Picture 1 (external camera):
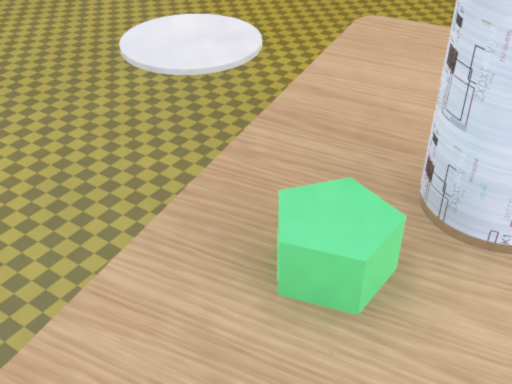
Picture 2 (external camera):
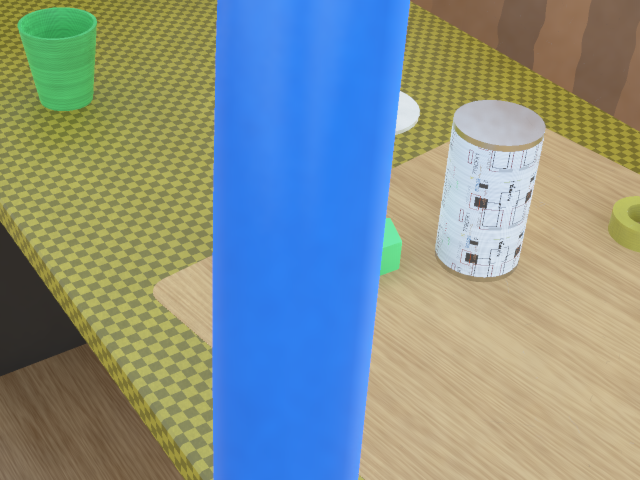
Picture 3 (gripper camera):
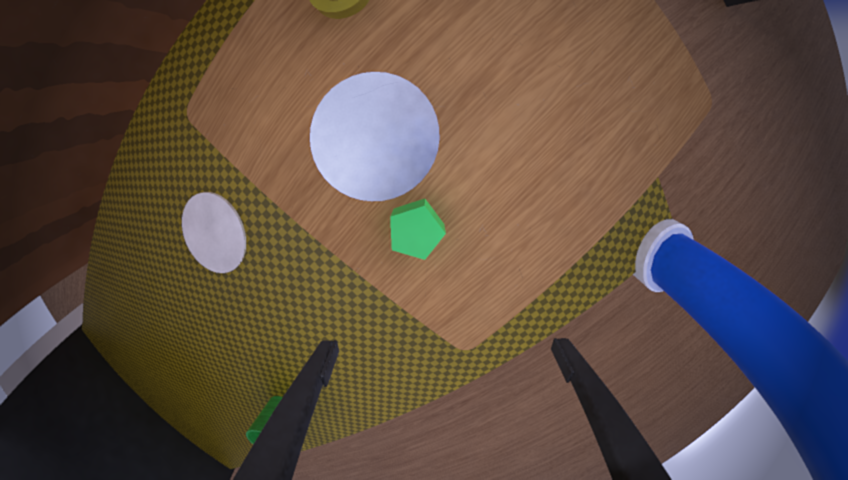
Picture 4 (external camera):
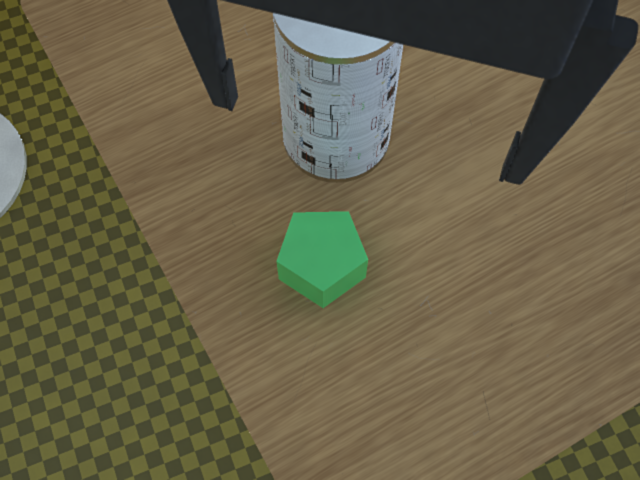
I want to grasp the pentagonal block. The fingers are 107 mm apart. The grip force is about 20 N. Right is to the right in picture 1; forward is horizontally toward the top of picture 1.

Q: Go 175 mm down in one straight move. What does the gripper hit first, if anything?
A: The can
